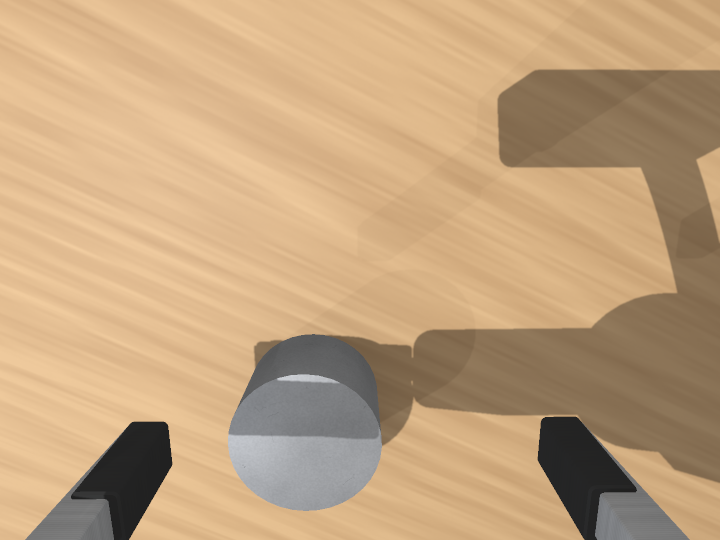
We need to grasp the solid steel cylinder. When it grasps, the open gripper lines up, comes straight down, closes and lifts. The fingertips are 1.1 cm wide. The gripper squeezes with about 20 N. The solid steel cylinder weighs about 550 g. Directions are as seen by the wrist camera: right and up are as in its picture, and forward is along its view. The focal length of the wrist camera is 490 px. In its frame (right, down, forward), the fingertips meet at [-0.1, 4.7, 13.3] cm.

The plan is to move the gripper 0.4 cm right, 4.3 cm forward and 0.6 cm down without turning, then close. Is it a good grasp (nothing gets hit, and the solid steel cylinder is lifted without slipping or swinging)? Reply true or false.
true

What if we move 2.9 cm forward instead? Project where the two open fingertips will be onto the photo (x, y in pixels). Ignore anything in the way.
[204, 413] and [507, 409]

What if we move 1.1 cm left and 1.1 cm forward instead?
[148, 430] and [487, 426]

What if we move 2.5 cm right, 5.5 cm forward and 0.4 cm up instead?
[291, 381] and [551, 378]

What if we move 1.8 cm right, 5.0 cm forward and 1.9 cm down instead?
[269, 447] and [537, 444]
